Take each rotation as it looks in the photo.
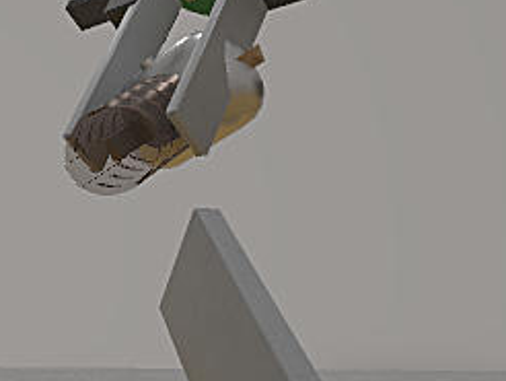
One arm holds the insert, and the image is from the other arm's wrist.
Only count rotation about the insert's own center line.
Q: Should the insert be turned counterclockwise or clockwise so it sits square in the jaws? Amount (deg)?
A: Clockwise, 21°
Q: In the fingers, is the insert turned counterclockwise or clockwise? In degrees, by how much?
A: Counterclockwise, 21°
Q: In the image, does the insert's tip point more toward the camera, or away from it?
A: Toward
